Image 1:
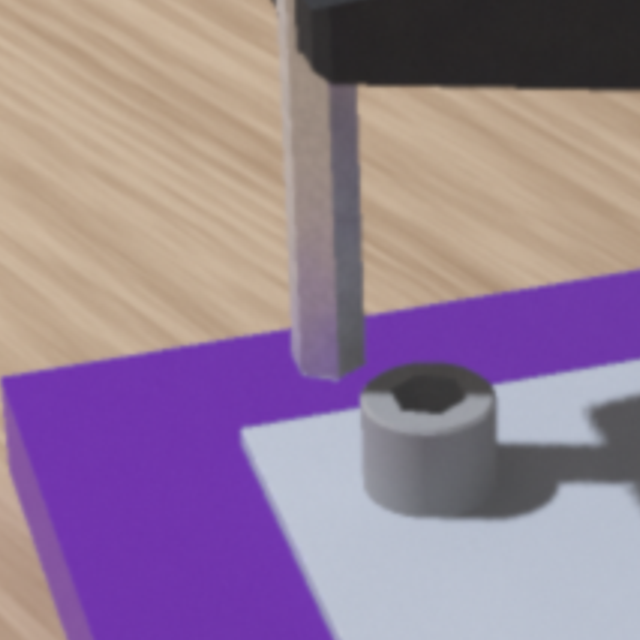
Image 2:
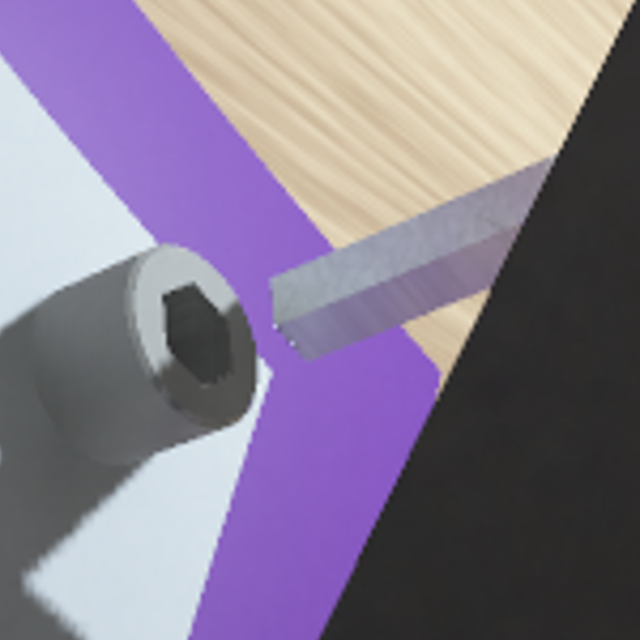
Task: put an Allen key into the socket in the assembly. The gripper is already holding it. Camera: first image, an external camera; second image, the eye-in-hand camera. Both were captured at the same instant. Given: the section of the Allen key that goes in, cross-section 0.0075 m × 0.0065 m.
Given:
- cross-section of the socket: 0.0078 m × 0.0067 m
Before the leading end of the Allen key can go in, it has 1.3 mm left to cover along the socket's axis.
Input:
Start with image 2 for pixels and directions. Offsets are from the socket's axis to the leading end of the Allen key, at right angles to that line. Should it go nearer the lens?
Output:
Yes

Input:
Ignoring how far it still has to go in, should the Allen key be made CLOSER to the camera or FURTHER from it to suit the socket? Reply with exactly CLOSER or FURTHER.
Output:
CLOSER

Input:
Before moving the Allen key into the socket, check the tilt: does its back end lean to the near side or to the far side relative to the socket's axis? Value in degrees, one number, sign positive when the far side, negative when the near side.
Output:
0.0
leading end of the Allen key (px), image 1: (329, 363)
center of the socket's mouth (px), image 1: (428, 394)
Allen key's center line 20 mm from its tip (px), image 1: (322, 183)
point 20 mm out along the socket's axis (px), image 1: (424, 213)
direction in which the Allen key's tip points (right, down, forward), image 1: [0.06, 0.87, 0.48]
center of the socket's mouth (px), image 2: (198, 334)
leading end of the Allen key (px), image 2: (297, 316)
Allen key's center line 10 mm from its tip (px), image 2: (406, 271)
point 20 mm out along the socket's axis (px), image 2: (434, 233)
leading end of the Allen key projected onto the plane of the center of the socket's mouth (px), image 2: (284, 322)
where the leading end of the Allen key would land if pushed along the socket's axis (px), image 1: (329, 374)
